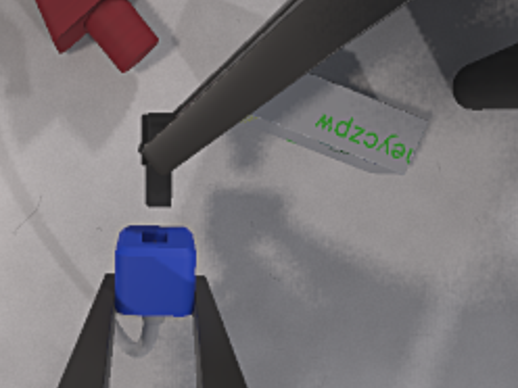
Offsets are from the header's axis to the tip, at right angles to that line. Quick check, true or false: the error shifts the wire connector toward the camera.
False
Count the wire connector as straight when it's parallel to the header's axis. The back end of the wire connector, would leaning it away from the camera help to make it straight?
No
